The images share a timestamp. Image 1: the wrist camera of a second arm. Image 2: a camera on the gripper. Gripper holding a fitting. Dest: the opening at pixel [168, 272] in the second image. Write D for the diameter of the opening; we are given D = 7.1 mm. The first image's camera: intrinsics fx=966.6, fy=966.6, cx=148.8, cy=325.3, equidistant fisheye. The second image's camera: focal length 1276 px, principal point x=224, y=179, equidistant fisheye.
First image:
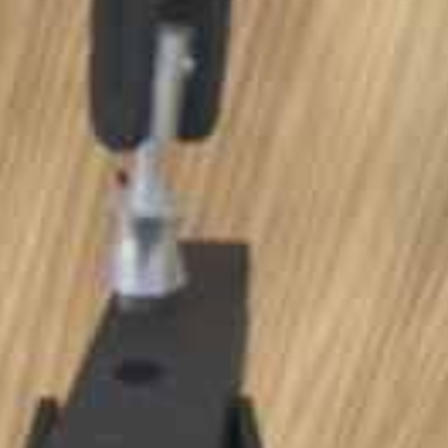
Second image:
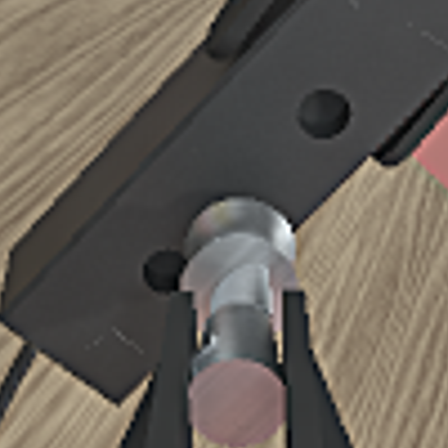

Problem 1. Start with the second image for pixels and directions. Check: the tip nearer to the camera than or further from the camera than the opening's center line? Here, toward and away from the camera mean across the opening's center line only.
Nearer

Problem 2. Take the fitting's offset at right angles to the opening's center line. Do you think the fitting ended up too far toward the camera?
Yes

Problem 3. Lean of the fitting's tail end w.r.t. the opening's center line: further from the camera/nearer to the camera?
Nearer

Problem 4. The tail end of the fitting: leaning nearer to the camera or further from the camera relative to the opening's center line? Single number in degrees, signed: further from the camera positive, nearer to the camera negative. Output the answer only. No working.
-3.7

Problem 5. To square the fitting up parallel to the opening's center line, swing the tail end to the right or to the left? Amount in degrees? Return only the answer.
3.7° right

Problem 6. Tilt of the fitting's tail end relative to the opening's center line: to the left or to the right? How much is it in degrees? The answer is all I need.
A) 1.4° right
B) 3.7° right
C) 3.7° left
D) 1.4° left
C

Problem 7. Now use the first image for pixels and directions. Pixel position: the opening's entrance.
x=167, y=284

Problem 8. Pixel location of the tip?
x=138, y=305

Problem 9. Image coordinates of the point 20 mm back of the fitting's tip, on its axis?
x=146, y=189

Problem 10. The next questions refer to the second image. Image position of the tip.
x=240, y=233

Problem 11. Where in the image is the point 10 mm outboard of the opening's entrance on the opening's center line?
x=169, y=308

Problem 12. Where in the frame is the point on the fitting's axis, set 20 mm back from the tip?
x=239, y=298

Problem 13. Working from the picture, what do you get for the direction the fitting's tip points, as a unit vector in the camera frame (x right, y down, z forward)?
[0.02, -0.35, 0.94]

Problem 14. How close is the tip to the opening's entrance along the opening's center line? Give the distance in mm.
1 mm

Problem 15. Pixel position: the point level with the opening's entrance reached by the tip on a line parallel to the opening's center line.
x=240, y=229

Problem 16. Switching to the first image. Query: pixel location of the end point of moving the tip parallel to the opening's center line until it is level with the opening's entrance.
x=139, y=312
